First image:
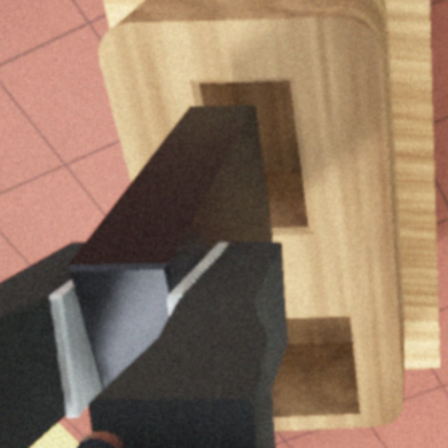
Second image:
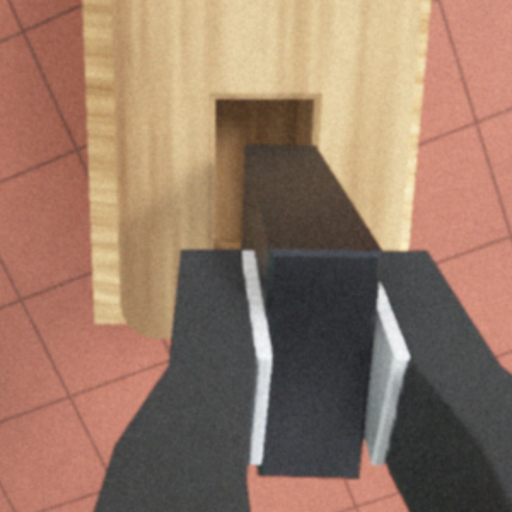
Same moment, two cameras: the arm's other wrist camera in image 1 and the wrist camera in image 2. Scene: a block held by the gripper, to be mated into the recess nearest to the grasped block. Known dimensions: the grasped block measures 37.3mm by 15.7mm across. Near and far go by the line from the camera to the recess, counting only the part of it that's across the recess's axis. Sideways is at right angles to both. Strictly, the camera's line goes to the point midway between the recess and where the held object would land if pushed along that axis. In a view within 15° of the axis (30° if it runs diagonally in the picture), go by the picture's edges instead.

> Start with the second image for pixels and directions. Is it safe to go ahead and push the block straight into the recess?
Not yet. Swing the block's back end 2° toward the top of the picture, pivoting on its tip. Move the block 4 mm toward the top of the picture. Then guide it straight in.
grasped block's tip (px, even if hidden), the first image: [234, 173]
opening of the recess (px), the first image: [255, 161]
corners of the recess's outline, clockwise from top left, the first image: [197, 85], [289, 82], [308, 229], [225, 232]
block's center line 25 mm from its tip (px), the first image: [208, 223]
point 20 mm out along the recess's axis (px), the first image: [240, 199]
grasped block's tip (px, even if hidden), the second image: [275, 224]
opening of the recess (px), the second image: [262, 192]
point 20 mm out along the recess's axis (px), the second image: [268, 213]
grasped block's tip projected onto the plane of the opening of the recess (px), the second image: [270, 208]
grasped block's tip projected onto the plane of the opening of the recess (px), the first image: [245, 148]
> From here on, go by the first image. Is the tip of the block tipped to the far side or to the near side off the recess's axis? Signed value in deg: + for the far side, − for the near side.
2
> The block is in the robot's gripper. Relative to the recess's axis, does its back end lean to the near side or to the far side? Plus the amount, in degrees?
2° to the near side
